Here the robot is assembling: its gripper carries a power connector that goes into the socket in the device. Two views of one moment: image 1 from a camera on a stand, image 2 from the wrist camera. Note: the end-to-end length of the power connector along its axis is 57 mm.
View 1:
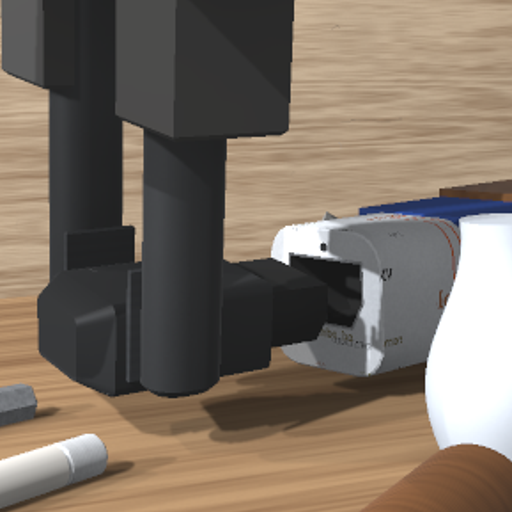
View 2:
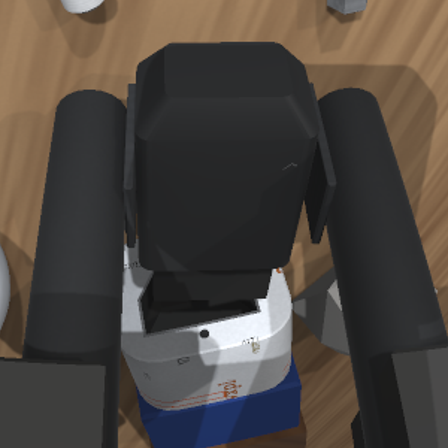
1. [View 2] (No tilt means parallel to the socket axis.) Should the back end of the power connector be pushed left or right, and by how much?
Left, 8°
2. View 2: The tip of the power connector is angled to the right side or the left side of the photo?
It is angled to the left side.
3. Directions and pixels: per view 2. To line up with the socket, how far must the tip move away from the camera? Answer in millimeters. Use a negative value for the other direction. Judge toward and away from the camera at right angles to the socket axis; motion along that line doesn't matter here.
-1.8
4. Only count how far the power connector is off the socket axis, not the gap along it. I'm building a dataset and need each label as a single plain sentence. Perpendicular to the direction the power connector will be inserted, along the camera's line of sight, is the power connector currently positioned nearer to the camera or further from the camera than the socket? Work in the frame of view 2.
It is positioned further from the camera.
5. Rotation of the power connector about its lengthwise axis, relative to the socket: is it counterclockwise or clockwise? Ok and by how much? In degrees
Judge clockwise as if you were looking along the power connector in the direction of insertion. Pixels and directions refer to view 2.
9° clockwise
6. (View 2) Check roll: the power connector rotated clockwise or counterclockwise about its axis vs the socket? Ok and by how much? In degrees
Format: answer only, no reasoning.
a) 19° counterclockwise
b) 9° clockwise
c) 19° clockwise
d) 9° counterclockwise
b
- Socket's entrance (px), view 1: (325, 291)
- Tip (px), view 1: (298, 300)
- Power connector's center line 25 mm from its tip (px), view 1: (200, 315)
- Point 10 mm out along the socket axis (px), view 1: (291, 298)
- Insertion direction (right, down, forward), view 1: [0.69, -0.13, 0.71]
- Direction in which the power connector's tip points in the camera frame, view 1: [0.79, -0.11, 0.61]
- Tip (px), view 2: (208, 273)
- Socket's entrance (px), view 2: (195, 294)
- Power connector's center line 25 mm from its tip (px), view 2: (215, 199)
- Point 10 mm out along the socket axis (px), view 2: (190, 270)
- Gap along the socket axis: 4.9 mm
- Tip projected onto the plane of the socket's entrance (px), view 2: (210, 284)
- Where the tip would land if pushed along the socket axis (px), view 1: (315, 296)
